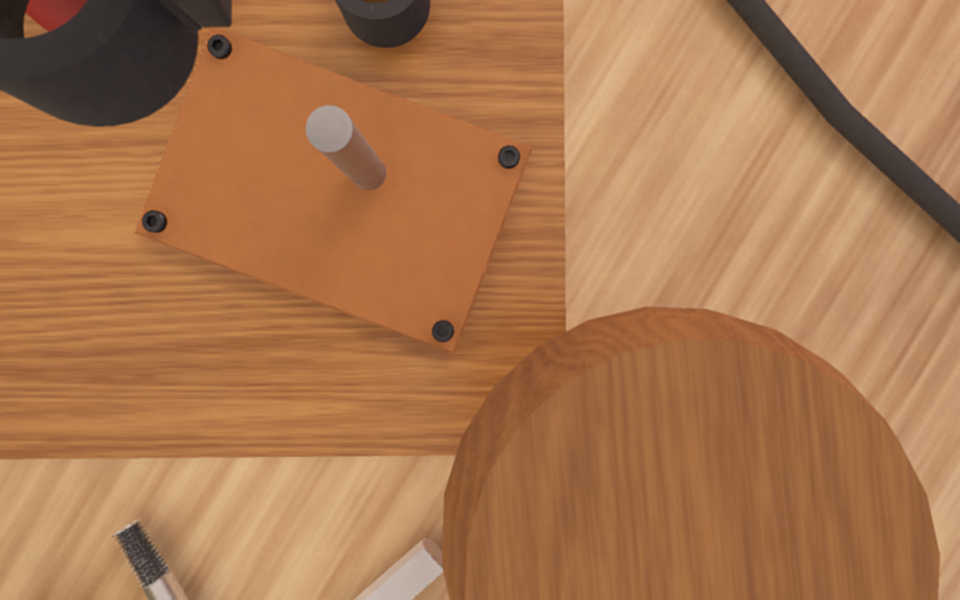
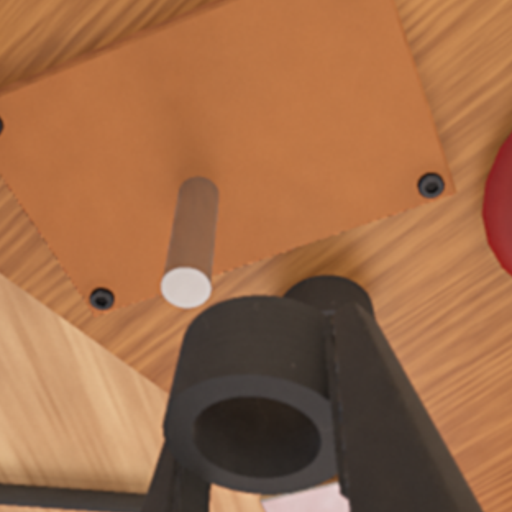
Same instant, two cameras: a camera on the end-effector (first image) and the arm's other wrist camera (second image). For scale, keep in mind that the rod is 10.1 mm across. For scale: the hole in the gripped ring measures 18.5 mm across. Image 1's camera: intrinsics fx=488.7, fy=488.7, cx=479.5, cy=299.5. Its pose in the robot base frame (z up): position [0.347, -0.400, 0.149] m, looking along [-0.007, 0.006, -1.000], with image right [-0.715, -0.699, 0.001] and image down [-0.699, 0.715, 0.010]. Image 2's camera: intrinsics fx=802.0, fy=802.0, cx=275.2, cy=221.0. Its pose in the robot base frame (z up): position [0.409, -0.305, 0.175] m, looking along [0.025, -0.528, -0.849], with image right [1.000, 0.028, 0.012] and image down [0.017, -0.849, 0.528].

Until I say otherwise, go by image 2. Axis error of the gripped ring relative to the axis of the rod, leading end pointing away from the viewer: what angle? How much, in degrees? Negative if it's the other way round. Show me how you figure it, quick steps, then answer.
If it were straight, the gripped ring would be seen about 41° from end-on
It's seen about 47° from end-on
Its tail end leans 47 - 41 = 6° away from the viewer, so its leading end points toward the viewer
Answer: -6
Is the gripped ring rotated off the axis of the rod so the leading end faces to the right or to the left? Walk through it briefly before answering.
Leading end at [266, 356]
10 mm back along its center line: [260, 407]
If it were straight, that would be at [266, 402]
The difference has a component of 5.9 px to the left
At about 6.82 px/mm, that's 5.9 / 6.82 = 0.9 mm
Its tail end leans asin(0.9 / 10) = 5° that way, so its leading end points to the right
Answer: Right
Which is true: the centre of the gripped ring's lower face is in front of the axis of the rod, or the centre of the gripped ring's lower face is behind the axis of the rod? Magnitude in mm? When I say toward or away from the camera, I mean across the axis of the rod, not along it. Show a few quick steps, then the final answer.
Image 2: leading end at [266, 356], rod at [185, 288]
Image 1: leading end at [97, 31], rod at [329, 128]
Let g be the gap along the axis, d the offset away from image 2's camera, and s the offset to the right in image 2
s ≈ 15.1 mm
In image 2 it looks 9.0 mm out along the axis: 0.6 g + 0.8 d - 0.06 s = 9.0
In image 1 it looks -15.0 mm across the axis (right is positive): 1.0 d = -15.0
Solving: g = 36.5 mm, d = -15.0 mm
Answer: 15.0 mm in front
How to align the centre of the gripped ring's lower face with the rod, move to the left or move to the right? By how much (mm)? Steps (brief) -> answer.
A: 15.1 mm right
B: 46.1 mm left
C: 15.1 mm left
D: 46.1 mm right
Leading end at [266, 356], rod at [185, 288]
Gap along the axis ≈ 36.5 mm
Pushed straight on, it lands at [266, 231]
Its miss has a component of 75.8 px to the right
Scale that way ≈ 5.02 px/mm
Offset = 75.8 / 5.02 = 15.1 mm
Answer: C
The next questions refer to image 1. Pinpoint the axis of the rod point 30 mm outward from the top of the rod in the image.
[268, 62]
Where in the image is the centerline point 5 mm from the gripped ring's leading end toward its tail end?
[72, 11]
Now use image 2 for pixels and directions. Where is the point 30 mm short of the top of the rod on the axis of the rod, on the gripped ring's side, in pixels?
[171, 392]
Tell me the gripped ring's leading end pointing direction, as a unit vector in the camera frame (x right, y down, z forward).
[0.08, -0.61, 0.79]
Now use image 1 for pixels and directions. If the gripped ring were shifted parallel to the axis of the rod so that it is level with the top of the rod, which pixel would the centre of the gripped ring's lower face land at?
[229, 123]
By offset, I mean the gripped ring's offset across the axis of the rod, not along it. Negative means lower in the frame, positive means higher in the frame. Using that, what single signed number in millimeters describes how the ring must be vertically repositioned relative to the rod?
-1.2 mm
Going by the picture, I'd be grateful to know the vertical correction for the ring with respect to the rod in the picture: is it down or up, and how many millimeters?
Down, 1.2 mm
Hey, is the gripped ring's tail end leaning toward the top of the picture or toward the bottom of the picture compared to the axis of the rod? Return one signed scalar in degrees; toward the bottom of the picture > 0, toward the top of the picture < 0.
0
